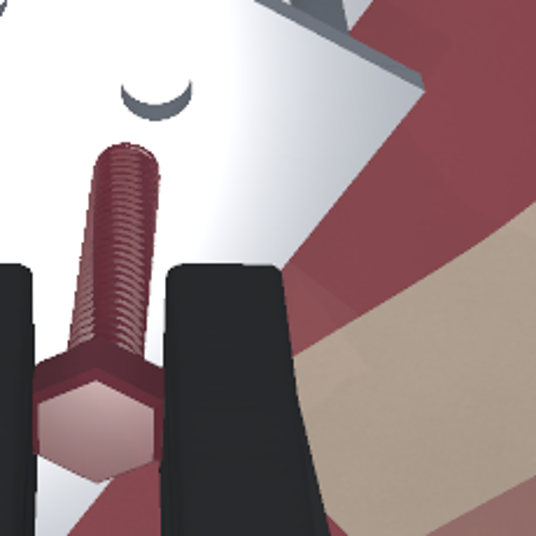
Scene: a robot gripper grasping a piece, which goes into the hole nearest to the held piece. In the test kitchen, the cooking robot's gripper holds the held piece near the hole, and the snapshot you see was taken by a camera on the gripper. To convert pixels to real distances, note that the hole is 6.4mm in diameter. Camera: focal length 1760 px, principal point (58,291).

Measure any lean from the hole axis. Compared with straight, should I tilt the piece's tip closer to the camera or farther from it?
Closer to the camera.

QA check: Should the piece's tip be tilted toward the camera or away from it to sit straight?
The tip should be tilted 2° toward the camera.

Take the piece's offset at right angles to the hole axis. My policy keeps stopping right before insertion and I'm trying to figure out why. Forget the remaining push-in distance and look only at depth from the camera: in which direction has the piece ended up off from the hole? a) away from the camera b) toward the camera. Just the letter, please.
a

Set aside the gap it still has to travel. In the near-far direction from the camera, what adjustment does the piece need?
Move it nearer the camera.

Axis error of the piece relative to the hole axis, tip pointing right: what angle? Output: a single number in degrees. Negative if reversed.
4

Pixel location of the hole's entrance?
(156,90)

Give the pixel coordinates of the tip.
(127,169)

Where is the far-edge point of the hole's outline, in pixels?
(157,121)

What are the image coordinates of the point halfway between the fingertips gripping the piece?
(98,373)

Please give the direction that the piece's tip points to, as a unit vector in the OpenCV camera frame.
[0.09, -0.58, 0.81]

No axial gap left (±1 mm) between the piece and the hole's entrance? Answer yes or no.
No

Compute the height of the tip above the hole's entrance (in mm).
5.6

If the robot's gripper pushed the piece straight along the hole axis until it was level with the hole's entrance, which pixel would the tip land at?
(126,134)

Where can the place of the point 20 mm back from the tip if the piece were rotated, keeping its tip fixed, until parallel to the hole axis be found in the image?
(129,312)
